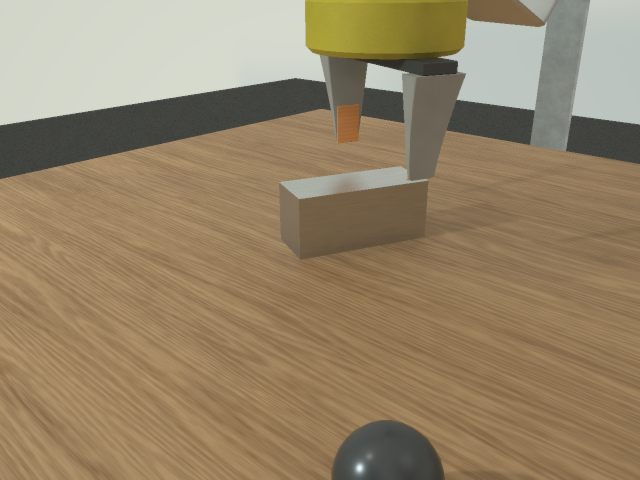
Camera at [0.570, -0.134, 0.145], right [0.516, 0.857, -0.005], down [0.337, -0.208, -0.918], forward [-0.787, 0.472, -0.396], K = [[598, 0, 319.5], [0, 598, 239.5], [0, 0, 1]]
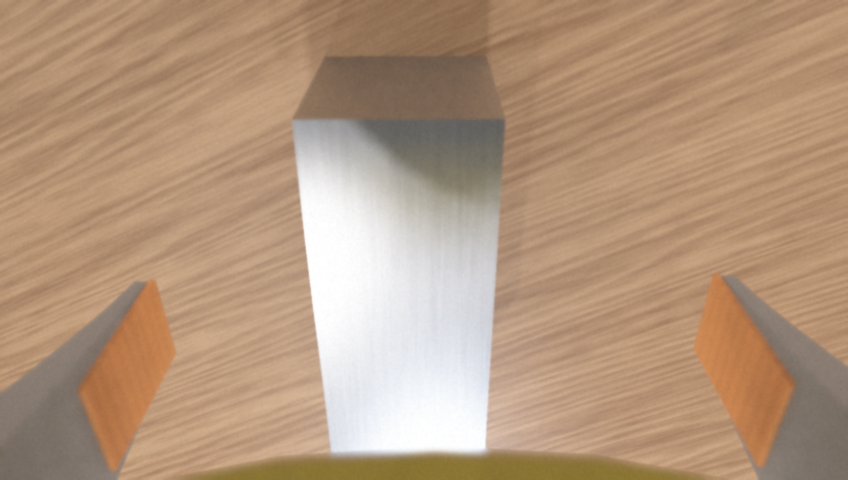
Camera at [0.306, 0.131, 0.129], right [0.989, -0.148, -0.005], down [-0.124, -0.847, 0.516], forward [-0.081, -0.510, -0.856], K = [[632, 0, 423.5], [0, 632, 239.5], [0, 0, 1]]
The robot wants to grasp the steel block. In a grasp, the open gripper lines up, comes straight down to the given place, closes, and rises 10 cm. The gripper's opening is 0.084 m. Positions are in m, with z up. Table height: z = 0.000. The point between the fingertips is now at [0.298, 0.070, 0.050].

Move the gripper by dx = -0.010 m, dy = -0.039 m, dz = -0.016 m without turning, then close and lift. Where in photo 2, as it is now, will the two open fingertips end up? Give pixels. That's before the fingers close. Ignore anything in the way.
[213, 421] and [610, 418]

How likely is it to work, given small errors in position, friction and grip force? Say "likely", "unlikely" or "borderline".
borderline
